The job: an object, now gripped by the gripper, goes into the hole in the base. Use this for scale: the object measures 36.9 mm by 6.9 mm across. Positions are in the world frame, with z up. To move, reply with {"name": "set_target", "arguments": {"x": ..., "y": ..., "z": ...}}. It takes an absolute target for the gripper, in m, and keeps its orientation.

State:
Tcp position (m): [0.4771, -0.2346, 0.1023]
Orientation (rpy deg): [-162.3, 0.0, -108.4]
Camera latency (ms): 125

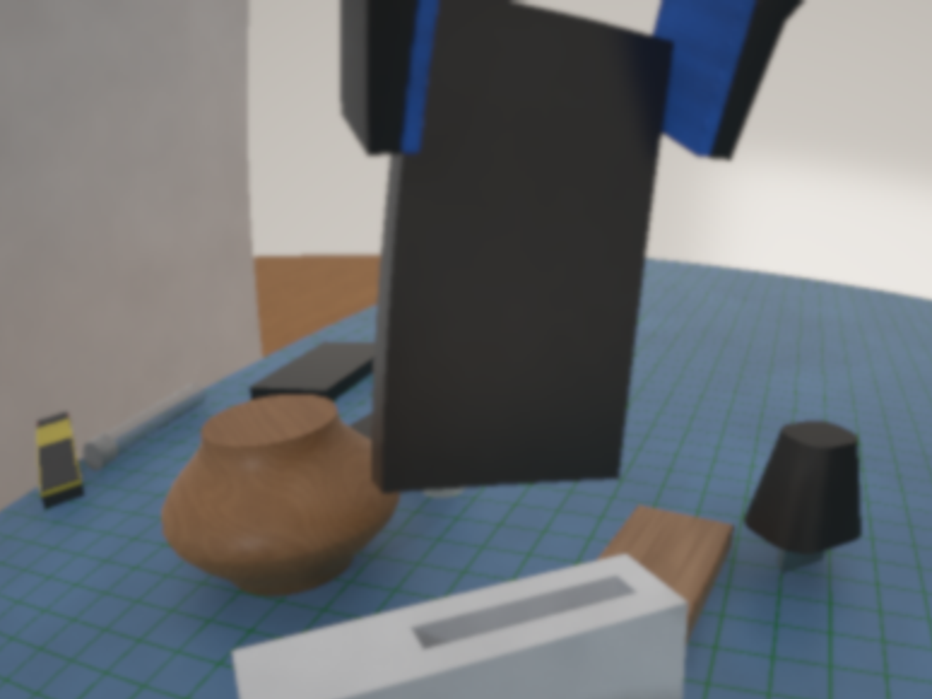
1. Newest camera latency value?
125 ms
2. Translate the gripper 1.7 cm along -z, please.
{"name": "set_target", "arguments": {"x": 0.4771, "y": -0.2346, "z": 0.0853}}
